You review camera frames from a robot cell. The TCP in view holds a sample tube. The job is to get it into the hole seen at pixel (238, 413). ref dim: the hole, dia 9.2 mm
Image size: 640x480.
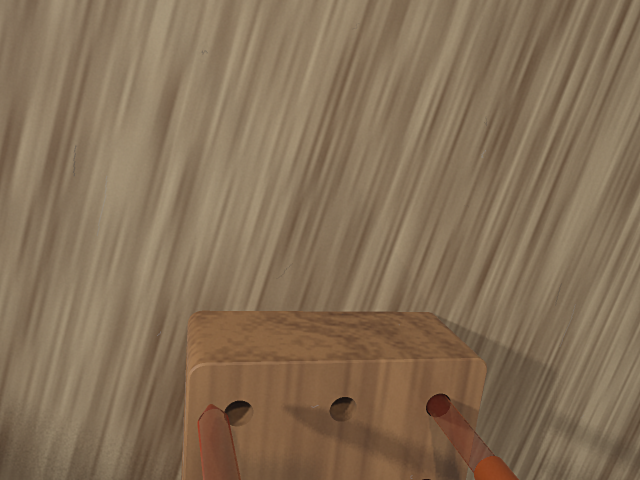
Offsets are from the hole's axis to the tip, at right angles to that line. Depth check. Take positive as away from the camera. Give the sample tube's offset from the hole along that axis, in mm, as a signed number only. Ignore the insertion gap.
-15
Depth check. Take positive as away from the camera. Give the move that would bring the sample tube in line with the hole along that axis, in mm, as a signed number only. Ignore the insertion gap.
+15
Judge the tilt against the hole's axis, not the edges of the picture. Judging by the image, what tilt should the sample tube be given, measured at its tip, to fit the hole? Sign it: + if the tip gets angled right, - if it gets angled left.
2.5°
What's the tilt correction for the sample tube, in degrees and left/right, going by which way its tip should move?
2.5° right
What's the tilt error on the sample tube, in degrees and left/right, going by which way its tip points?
2.5° left
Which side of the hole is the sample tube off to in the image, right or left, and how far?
Left, 8 mm
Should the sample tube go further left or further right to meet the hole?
right
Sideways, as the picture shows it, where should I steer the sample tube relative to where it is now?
Further right
